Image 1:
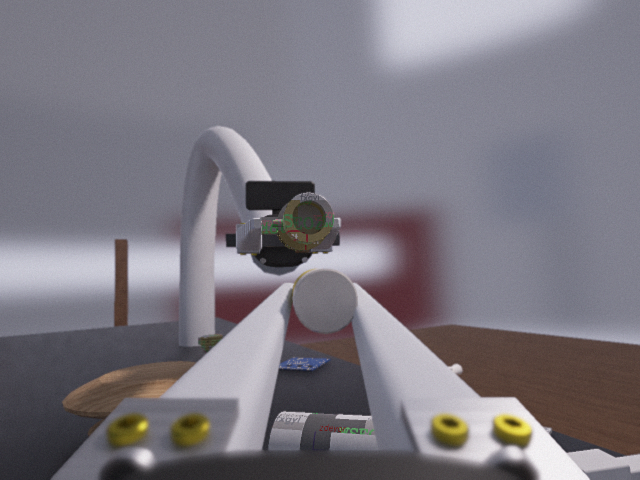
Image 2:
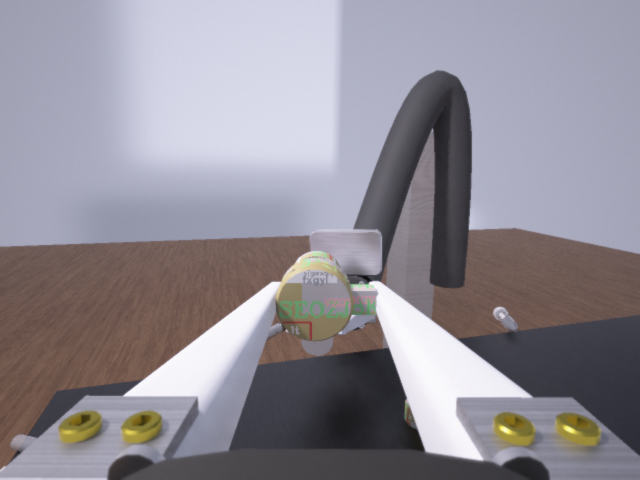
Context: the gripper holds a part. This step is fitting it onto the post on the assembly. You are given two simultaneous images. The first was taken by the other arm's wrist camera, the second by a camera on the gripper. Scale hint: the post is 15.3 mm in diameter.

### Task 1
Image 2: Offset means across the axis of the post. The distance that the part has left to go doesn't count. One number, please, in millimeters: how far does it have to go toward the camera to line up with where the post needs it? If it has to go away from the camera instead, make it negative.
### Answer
-32 mm

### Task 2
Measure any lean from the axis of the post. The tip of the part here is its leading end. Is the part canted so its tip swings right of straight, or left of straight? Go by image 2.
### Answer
Left
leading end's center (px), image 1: [309, 217]
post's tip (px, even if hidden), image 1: [312, 290]
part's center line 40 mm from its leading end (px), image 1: [300, 226]
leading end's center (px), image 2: [317, 275]
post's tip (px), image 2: [317, 340]
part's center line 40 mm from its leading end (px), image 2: [314, 303]
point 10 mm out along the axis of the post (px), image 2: [315, 349]
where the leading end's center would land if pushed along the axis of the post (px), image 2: [317, 273]
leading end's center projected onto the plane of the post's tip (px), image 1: [310, 216]
